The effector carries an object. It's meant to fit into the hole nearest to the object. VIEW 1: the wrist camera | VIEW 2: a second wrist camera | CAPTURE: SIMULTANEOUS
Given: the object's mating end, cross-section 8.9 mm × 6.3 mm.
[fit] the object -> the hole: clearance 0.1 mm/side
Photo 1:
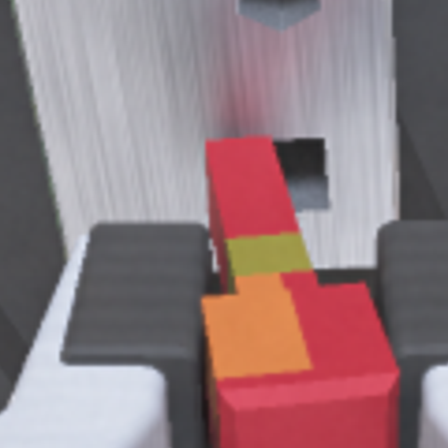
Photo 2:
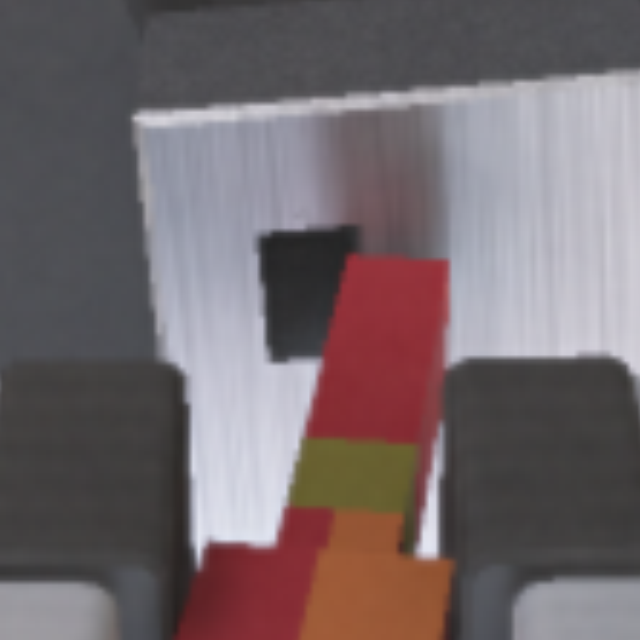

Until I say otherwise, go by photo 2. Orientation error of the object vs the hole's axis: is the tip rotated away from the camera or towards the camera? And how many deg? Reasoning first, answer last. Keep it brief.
Tip at (399, 313)
20 mm back along its center line: (359, 505)
If it were straight, that would be at (427, 453)
The difference has a component of 46.9 px away from the camera
At about 15.87 px/mm, that's 46.9 / 15.87 = 3.0 mm
Its tail end leans asin(3.0 / 20) = 9° that way, so its tip points towards the camera
Answer: 9° towards
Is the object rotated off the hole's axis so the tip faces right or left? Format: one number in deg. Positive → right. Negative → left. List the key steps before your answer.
Tip at (399, 313)
20 mm back along its center line: (359, 505)
If it were straight, that would be at (427, 453)
The difference has a component of 75.5 px left
At about 18.09 px/mm, that's 75.5 / 18.09 = 4.2 mm
Its tail end leans asin(4.2 / 20) = 12° that way, so its tip points right
Answer: 12
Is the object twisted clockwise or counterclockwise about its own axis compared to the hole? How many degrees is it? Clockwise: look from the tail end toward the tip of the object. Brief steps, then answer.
Across its tip, its midline runs from (356, 310) to (442, 315)
Matched to the hole, that would run from (357, 313) to (442, 313)
So it's rolled about 4° clockwise
Answer: 4° clockwise
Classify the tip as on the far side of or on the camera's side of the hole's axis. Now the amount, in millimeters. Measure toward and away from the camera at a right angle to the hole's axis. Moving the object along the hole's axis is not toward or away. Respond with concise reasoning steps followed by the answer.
Photo 2: tip at (399, 313), hole at (313, 294)
Photo 1: tip at (238, 176), hole at (294, 176)
Let g be the gap along the axis, d the offset away from photo 2's camera, and s the offset to the right in photo 2
s ≈ 5.3 mm
In photo 2 it looks 1.8 mm out along the axis: 0.38 g + 0.92 d - 0.05 s = 1.8
In photo 1 it looks 0.4 mm out along the axis: 0.61 g - 0.78 d + 0.15 s = 0.4
Solving: g = 1.5 mm, d = 1.6 mm
Answer: 1.6 mm to the far side
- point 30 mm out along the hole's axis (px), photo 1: (281, 396)
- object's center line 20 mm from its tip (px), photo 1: (265, 281)
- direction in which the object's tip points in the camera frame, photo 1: [-0.13, -0.31, 0.94]
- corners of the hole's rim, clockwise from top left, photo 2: (256, 233), (359, 224), (368, 354), (267, 363)
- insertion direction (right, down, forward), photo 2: [-0.02, -0.24, 0.97]
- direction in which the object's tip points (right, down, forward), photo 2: [0.16, -0.40, 0.90]
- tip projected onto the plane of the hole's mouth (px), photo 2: (397, 305)
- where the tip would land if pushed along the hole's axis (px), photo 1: (239, 168)
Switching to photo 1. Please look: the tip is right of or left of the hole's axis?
left
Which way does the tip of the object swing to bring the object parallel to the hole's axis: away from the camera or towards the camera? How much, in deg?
11° towards
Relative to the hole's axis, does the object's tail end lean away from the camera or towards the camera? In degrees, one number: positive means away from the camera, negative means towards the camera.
-11
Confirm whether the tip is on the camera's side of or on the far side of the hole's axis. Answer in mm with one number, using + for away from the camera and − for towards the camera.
-0.4
